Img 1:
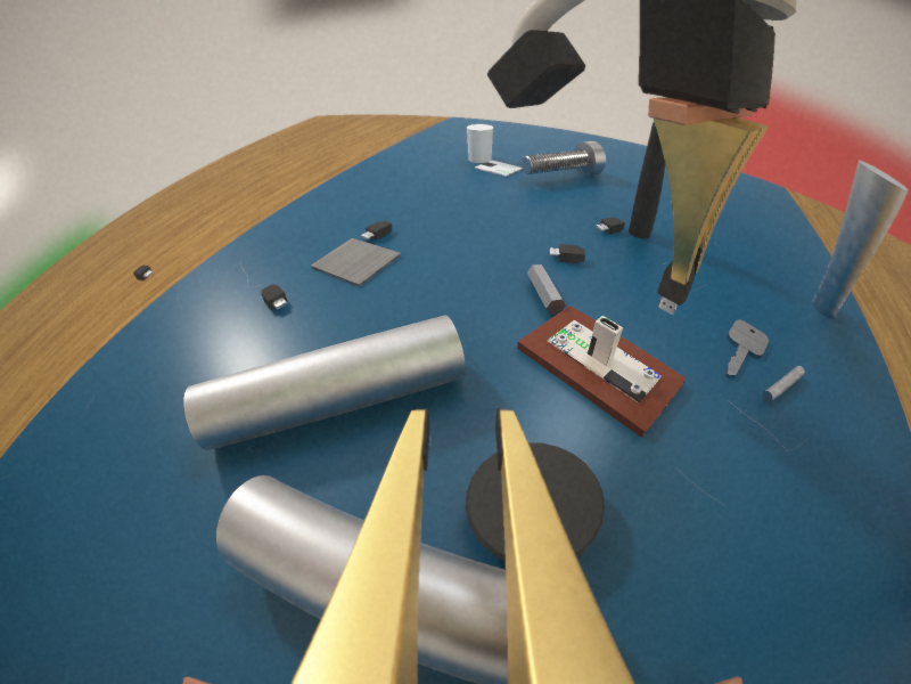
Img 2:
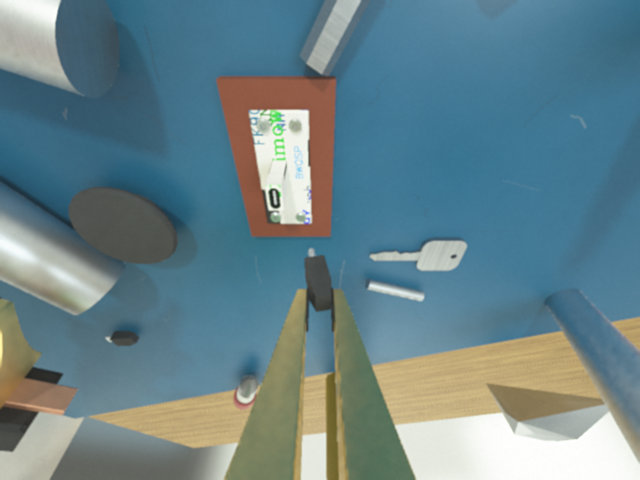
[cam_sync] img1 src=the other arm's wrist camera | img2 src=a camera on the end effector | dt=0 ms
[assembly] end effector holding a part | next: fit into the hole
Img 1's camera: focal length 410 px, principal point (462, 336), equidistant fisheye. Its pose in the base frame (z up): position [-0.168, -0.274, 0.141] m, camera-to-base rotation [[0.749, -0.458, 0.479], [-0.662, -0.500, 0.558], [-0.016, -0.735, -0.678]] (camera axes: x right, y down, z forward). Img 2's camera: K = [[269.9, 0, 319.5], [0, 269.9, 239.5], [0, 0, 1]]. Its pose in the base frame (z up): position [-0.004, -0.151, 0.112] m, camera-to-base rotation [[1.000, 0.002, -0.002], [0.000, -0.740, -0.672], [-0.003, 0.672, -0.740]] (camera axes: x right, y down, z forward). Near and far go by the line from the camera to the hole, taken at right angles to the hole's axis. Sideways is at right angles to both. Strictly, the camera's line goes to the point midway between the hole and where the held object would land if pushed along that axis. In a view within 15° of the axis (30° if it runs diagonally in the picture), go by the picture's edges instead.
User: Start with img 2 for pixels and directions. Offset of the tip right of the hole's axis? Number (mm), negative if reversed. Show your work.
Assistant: Tip at (311, 255), hole at (274, 198)
Gap along the axis ≈ 12.6 mm
Pushed straight in, it lands at (312, 235)
Its miss has a component of 41.7 px right
Scale that way ≈ 2.29 px/mm
Offset = 41.7 / 2.29 = 18.2 mm
Final answer: 18.2
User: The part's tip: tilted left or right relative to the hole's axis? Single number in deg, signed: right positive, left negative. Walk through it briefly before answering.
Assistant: Tip at (311, 255)
20 mm back along its center line: (320, 291)
If it were straight, that would be at (310, 293)
The difference has a component of 10.0 px right
At about 2.66 px/mm, that's 10.0 / 2.66 = 3.8 mm
Its rear end leans asin(3.8 / 20) = 11° that way, so its tip points left
Final answer: -11
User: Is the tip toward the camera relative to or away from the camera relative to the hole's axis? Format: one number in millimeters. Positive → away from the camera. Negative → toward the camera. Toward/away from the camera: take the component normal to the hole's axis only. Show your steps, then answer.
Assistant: Img 2: tip at (311, 255), hole at (274, 198)
Img 1: tip at (666, 310), hole at (609, 324)
Let g be the gap along the axis, d the offset away from img 2's camera, and s the offset to the right in img 2
s ≈ 18.2 mm
In img 2 it looks 19.5 mm out along the axis: 0.57 g + 0.81 d - 0.11 s = 19.5
In img 1 it looks 13.7 mm out along the axis: 0.79 g - 0.33 d + 0.53 s = 13.7
Solving: g = 12.5 mm, d = 17.7 mm
Final answer: 17.7
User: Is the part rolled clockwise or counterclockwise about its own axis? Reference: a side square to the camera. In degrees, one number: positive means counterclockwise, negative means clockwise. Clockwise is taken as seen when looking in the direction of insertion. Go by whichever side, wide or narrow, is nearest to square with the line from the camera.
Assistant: -9
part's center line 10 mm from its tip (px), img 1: (673, 292)
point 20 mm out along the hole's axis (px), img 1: (618, 290)
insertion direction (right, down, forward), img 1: [0.02, 0.73, 0.68]
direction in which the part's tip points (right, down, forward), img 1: [-0.12, 0.82, 0.56]
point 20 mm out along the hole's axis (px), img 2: (267, 229)
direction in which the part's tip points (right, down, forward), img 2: [-0.19, -0.64, 0.74]
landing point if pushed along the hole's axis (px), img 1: (658, 330)
